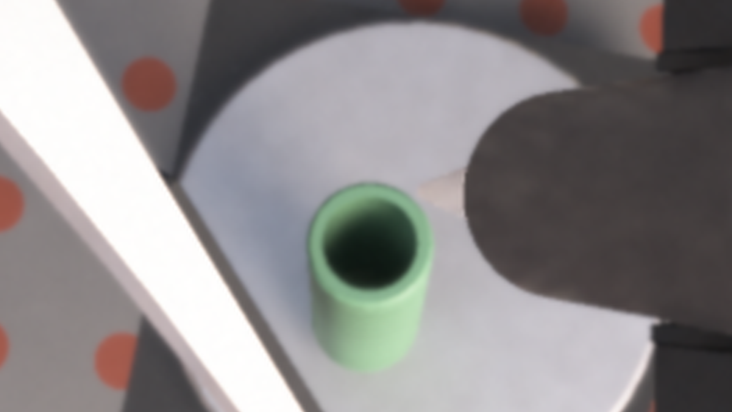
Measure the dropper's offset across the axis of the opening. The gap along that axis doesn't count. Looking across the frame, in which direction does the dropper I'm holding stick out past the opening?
To the right.
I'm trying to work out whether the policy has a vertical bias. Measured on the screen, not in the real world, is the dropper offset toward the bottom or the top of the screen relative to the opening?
Bottom
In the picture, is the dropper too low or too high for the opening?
It's too low in the picture.
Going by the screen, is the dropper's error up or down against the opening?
The error is down on the screen.
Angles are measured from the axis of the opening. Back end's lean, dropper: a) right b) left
a
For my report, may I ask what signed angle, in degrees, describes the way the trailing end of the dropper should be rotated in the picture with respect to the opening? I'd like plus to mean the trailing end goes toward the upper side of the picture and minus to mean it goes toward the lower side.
+13.0°
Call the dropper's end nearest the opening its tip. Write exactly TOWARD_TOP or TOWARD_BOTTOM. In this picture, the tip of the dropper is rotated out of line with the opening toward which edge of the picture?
TOWARD_TOP
